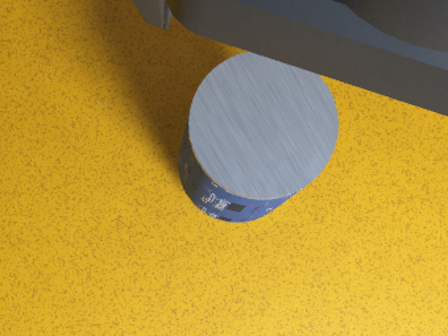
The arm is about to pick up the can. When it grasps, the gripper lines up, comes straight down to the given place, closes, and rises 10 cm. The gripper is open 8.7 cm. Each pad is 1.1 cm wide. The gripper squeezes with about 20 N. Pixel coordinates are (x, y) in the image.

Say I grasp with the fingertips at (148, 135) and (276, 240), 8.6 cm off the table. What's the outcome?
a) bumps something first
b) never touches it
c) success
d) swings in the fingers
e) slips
e
